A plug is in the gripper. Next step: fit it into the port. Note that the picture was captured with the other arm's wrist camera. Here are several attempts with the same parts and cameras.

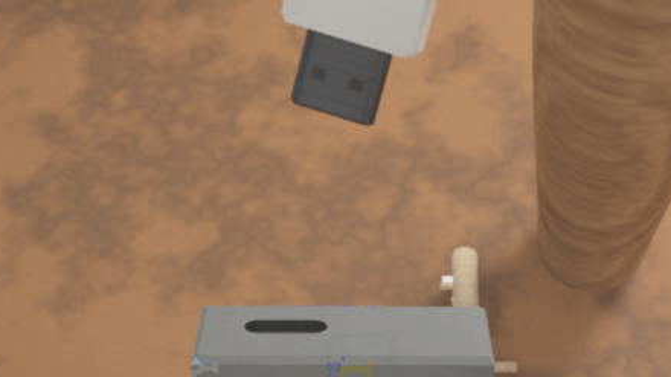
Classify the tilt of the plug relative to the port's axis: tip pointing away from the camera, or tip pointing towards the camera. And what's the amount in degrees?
towards, 9°

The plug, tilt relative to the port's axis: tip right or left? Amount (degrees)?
left, 15°

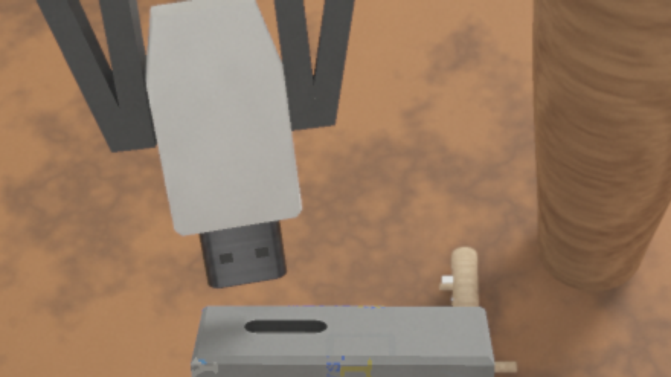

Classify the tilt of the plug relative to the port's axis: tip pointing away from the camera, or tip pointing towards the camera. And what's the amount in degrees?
towards, 1°

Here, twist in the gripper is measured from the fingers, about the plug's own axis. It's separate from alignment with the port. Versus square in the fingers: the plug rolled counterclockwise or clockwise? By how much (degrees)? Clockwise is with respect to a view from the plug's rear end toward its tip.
counterclockwise, 6°

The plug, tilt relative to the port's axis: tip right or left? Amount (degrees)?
right, 6°

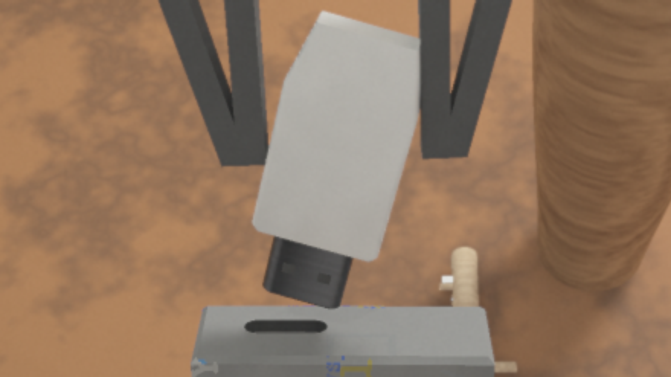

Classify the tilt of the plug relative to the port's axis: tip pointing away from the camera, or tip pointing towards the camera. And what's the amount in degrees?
away, 2°

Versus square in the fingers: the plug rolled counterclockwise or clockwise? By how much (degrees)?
clockwise, 6°

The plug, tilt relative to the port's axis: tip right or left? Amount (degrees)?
left, 14°

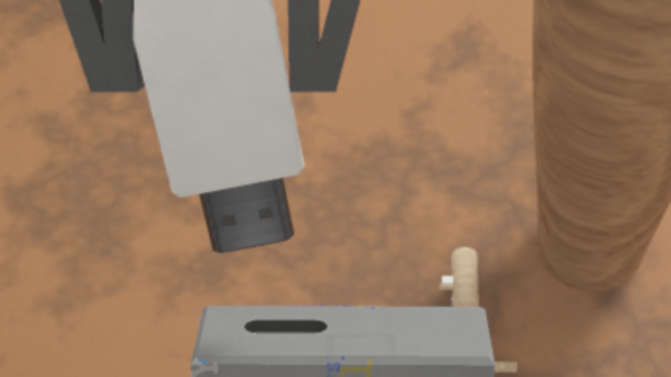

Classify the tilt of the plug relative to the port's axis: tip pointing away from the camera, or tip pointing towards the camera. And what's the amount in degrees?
towards, 1°

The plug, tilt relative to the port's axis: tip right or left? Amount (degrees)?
right, 9°

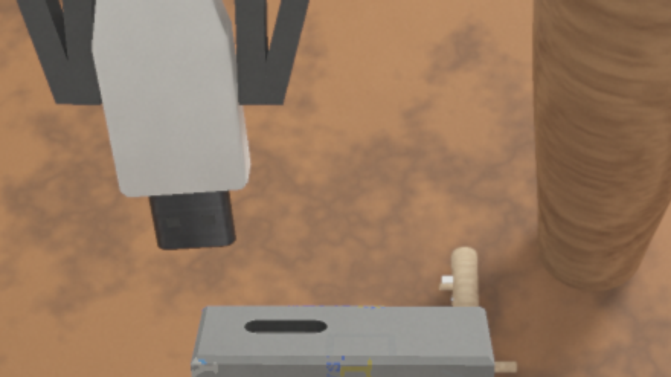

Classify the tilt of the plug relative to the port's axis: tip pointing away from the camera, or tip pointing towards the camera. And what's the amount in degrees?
away, 3°

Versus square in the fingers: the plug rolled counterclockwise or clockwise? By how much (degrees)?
0°

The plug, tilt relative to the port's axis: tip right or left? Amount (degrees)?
right, 5°

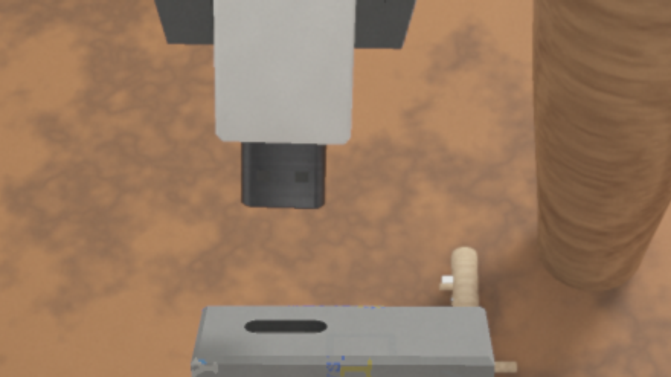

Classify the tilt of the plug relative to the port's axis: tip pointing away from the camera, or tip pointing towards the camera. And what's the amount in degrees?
towards, 3°

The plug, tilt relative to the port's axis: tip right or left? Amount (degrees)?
left, 2°

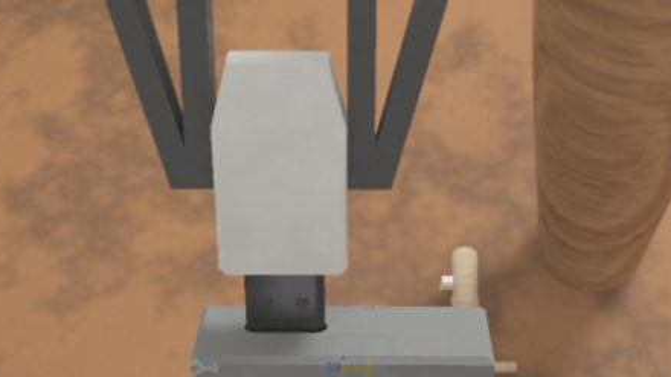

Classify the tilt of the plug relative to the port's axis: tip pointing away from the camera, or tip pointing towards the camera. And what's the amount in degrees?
0°

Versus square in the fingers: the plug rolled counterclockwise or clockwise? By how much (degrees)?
0°

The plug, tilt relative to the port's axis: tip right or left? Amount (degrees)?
0°

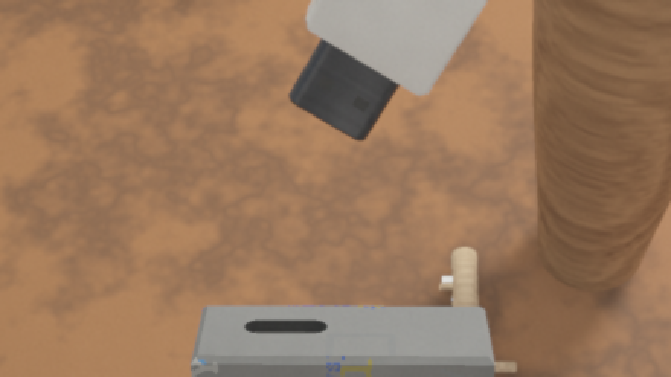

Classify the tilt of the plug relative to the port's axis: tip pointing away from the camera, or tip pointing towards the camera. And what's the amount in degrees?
away, 3°

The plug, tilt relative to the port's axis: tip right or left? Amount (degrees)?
left, 31°
